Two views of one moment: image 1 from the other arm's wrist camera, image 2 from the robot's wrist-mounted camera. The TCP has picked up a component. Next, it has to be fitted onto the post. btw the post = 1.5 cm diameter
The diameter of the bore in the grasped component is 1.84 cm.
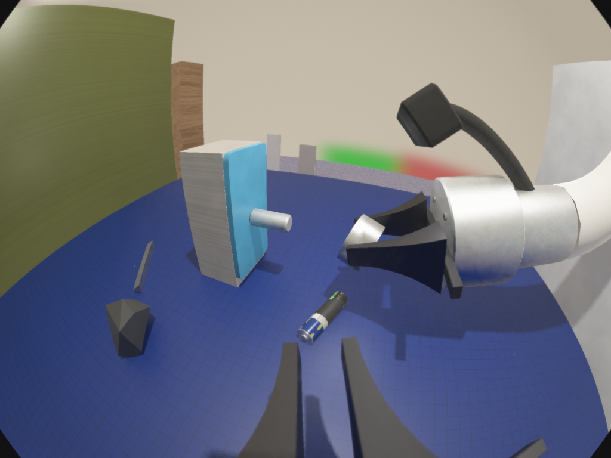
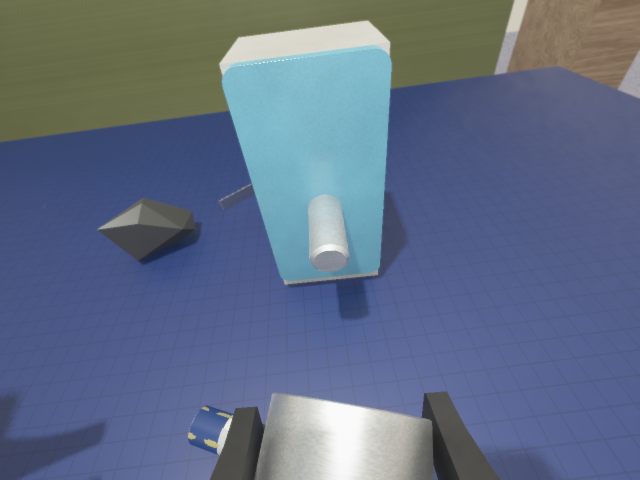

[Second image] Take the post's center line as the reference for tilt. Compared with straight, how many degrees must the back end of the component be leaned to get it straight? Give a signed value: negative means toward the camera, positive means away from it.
-15.6°
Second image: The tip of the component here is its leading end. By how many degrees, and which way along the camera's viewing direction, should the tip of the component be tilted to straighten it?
15.6° away from the camera
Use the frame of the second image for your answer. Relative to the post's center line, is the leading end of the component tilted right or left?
right
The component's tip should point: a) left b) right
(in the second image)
a
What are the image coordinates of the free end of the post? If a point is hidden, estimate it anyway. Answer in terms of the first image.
x=289, y=224
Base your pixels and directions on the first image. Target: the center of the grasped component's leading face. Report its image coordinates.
x=350, y=236
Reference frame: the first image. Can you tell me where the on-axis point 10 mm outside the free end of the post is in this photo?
x=301, y=226
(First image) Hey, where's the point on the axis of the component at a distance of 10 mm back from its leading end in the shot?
x=361, y=243
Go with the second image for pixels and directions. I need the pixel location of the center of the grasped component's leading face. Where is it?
x=349, y=406
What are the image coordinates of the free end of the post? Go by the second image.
x=330, y=261
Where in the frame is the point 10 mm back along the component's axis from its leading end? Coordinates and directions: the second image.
x=344, y=454
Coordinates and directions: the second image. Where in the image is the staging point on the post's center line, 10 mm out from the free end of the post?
x=332, y=282
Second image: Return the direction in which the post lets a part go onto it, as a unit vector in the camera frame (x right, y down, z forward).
[-0.05, -0.69, 0.72]
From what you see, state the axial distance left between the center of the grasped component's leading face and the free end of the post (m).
0.0494 m
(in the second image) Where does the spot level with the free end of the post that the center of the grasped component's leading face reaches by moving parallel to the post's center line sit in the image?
x=333, y=261
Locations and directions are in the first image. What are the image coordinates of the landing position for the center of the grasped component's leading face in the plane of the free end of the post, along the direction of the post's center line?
x=290, y=223
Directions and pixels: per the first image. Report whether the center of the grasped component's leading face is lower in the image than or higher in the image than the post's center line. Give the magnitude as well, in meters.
higher, 0.0006 m
